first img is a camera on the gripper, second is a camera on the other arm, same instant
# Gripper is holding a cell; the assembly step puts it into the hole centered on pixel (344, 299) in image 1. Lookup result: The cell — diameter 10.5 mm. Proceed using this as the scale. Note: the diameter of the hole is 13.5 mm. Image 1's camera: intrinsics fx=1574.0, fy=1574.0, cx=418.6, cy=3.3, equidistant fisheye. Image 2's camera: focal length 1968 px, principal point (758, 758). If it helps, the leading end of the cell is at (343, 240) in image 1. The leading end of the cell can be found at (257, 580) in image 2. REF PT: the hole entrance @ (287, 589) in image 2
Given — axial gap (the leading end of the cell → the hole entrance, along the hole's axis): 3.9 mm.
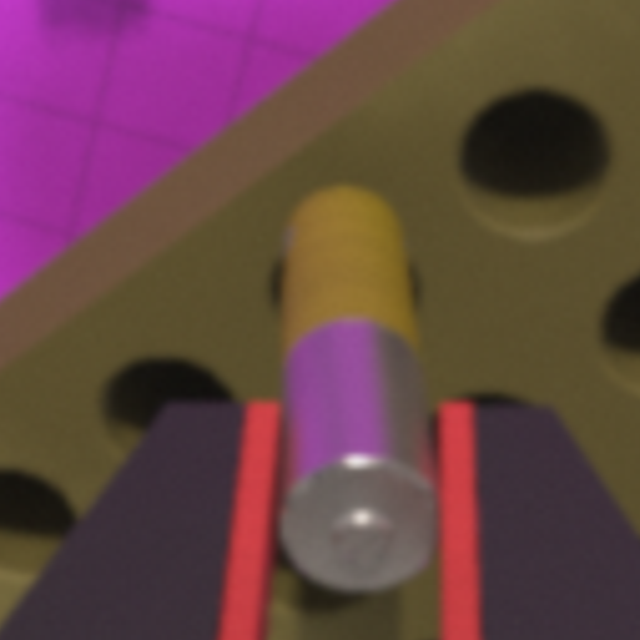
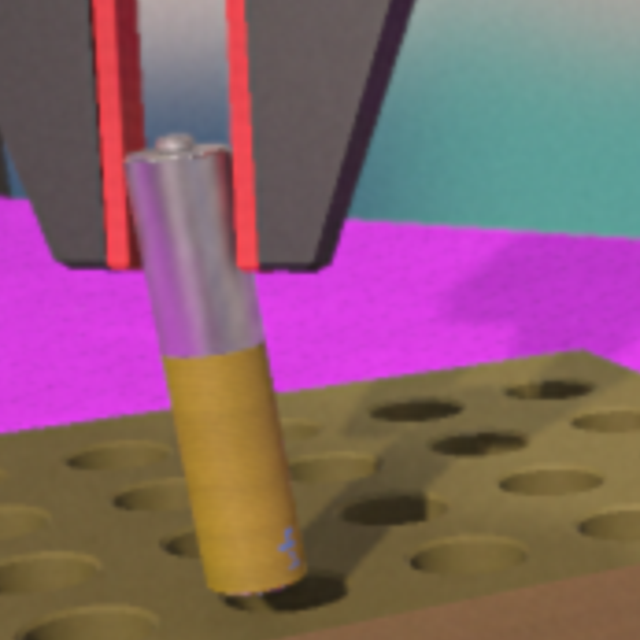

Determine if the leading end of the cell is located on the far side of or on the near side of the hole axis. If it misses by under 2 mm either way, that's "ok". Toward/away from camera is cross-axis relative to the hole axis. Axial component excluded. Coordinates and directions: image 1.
near side

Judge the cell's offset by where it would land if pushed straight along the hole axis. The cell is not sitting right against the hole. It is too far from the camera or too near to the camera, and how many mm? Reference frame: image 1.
Too near to the camera, by 8 mm.

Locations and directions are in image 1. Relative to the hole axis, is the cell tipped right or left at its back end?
right

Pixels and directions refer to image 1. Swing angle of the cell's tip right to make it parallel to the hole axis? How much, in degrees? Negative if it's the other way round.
4

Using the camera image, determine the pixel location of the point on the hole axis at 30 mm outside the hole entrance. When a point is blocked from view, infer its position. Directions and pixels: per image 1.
(327, 477)

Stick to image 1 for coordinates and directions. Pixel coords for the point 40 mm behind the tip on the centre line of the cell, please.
(359, 494)

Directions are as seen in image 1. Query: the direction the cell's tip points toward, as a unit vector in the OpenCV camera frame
[-0.07, -0.28, 0.96]

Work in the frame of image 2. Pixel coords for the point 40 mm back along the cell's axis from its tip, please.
(184, 193)

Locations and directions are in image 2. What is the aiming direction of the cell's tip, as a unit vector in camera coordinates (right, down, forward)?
[0.08, 0.91, 0.41]

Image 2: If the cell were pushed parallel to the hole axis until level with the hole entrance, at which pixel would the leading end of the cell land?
(261, 614)

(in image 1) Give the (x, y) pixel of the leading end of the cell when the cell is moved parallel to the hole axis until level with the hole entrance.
(345, 222)
